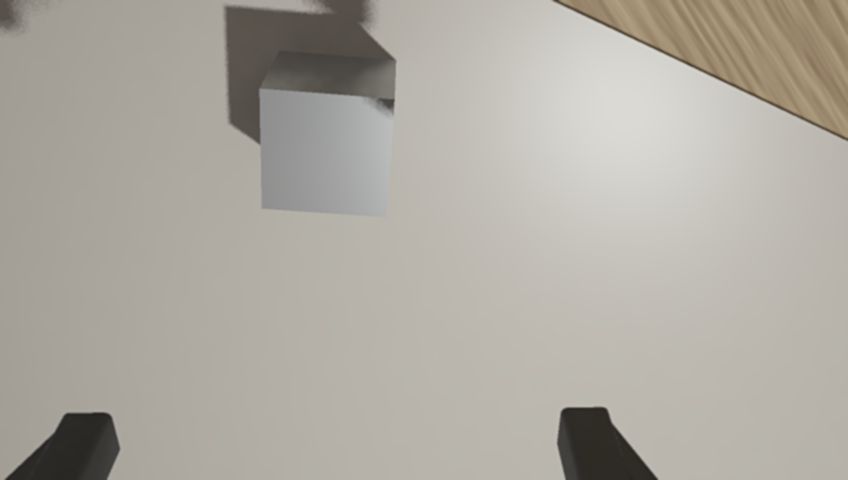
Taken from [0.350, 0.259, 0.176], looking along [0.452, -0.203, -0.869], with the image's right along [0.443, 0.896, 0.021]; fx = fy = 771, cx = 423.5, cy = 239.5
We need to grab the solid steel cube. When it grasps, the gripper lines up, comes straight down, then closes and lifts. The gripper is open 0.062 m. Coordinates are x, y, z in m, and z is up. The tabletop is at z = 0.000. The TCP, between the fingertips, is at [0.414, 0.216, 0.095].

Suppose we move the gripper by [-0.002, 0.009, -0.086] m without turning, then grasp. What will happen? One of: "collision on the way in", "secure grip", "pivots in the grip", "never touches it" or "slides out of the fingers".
secure grip
